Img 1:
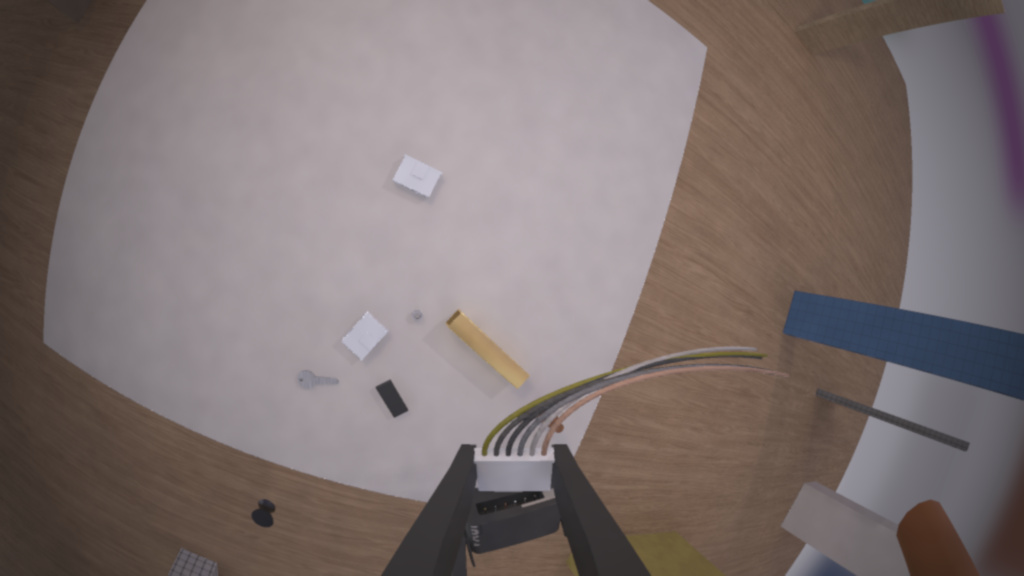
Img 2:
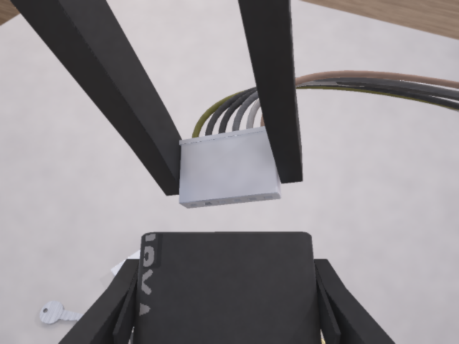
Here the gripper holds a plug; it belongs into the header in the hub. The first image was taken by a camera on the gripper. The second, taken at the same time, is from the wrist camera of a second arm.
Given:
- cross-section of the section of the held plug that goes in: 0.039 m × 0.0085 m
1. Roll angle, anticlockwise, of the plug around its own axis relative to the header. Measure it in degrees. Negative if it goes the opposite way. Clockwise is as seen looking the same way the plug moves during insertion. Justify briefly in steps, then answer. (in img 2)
Across its leading end, its midline runs from (182, 206) to (280, 195)
Matched to the header, that would run from (178, 201) to (280, 200)
So it's rolled about 19° clockwise
Final answer: -19
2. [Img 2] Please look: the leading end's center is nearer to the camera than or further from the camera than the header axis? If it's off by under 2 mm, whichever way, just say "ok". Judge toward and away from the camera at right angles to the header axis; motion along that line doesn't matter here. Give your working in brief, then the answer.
Img 2: leading end at (229, 201), header at (222, 236)
Img 1: leading end at (514, 485), header at (510, 501)
Let g be the gap along the axis, d the offset away from img 2's camera, and s the offset to the right in img 2
s ≈ 2.7 mm
In img 2 it looks 13.3 mm out along the axis: 0.98 g - 0.19 d = 13.3
In img 1 it looks 9.0 mm out along the axis: 0.57 g + 0.78 d + 0.25 s = 9.0
Solving: g = 13.7 mm, d = 0.7 mm
Final answer: ok
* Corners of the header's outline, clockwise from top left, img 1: (475, 503), (539, 486), (545, 497), (479, 515)
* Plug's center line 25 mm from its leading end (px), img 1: (514, 457)
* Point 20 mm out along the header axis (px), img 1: (510, 481)
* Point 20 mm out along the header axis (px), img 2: (222, 185)
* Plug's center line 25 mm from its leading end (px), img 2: (228, 142)
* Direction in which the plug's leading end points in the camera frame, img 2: [0.01, 0.93, -0.37]
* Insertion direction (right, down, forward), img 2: [0.01, 0.93, -0.37]
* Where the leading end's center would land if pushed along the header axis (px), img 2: (229, 237)
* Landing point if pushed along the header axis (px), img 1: (514, 499)
